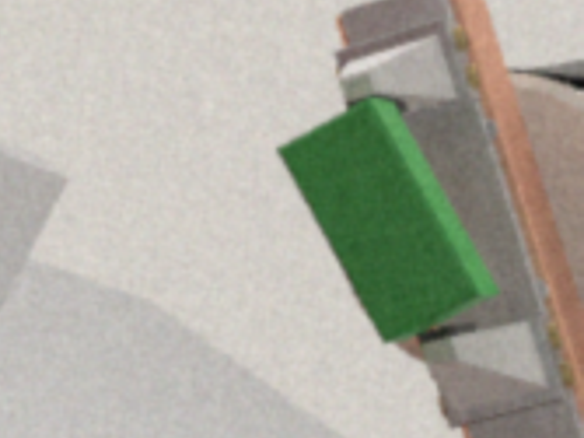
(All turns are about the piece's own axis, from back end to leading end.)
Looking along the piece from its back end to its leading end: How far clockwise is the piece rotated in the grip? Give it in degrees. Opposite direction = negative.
+11.8
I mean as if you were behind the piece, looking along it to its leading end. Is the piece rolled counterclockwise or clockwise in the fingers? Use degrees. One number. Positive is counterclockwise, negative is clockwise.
-11.8
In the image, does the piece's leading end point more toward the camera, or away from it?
Toward
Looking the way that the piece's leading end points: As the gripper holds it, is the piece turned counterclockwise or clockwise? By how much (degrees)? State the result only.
Clockwise, 11.8°
